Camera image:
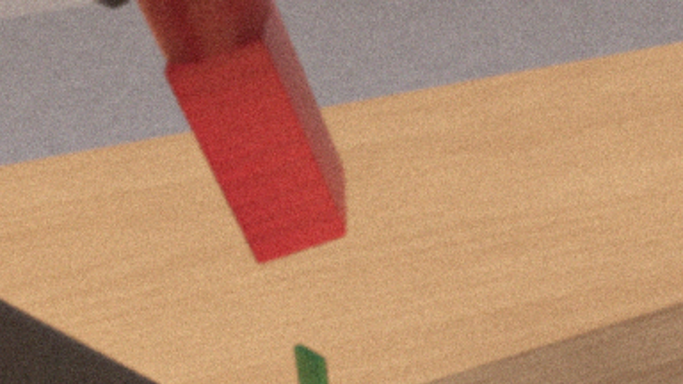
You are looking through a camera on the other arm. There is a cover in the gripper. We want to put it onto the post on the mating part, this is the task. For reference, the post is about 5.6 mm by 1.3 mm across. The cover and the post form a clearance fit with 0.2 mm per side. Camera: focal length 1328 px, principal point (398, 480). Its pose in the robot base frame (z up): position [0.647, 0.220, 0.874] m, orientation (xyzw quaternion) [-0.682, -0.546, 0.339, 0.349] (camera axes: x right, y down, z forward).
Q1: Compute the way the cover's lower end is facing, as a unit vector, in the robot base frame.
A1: [-0.13, 0.28, -0.95]
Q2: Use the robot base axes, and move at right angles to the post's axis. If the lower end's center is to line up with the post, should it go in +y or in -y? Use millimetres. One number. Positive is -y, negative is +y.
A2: 1.4
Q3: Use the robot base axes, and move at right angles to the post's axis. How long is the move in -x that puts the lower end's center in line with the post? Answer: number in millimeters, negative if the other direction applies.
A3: -3.9
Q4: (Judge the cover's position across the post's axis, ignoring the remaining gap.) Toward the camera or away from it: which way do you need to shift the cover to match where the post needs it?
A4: Toward
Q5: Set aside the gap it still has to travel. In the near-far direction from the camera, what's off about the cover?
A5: It's too far from the camera.
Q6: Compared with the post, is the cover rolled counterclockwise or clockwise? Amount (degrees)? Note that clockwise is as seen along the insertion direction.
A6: 36 degrees clockwise
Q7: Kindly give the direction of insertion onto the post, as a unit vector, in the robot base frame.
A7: [0.00, 0.00, -1.00]
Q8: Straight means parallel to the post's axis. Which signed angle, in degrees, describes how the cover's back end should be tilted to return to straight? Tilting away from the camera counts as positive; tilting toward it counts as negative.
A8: +9°
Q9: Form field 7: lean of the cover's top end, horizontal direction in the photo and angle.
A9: Left, 16°
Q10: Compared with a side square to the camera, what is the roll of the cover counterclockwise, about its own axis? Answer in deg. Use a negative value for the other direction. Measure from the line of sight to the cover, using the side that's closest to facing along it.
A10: -13
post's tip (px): (309, 352)
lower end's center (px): (302, 216)
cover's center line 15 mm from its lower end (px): (246, 92)
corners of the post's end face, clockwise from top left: (291, 346), (300, 343), (328, 359), (318, 362)
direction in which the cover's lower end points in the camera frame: [0.33, 0.70, 0.64]
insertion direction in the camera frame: [0.08, 0.85, 0.53]
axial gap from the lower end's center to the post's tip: 14.0 mm
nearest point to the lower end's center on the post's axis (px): (293, 231)
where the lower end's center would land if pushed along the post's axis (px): (317, 336)
